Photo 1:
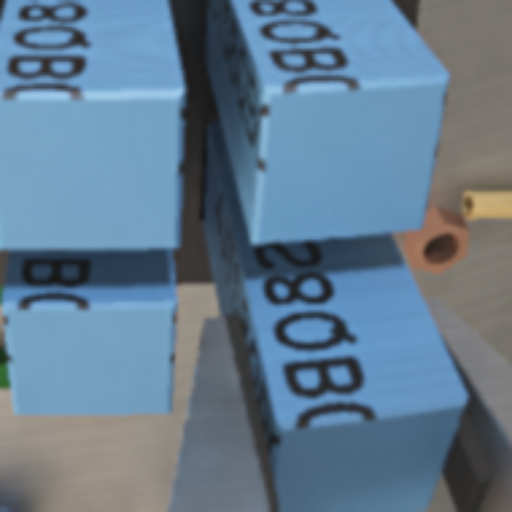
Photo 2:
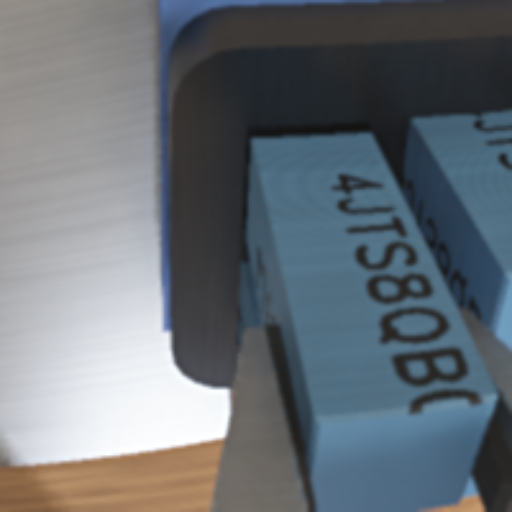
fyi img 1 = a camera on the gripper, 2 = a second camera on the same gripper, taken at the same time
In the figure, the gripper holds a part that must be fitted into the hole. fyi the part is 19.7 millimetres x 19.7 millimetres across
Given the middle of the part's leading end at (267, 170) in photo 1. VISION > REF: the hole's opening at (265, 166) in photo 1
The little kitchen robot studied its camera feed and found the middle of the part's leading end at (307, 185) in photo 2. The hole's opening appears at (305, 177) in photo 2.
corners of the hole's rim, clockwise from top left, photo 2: (247, 127), (370, 121), (358, 223), (242, 230)
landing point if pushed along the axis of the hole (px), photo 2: (305, 179)
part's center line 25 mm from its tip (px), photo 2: (336, 276)

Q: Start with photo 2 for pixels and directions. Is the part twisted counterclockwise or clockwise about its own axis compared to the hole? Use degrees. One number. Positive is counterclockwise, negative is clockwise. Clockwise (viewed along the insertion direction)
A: 0
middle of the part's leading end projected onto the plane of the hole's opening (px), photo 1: (265, 164)

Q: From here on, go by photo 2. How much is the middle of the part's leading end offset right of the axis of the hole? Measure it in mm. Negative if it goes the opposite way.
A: -0.1
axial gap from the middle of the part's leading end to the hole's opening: 1.9 mm

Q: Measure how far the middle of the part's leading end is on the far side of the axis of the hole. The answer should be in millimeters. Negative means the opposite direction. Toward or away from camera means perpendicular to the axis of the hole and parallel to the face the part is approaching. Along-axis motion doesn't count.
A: 0.4
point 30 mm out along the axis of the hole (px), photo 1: (302, 285)
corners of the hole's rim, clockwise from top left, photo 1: (204, 114), (333, 107), (321, 213), (199, 220)
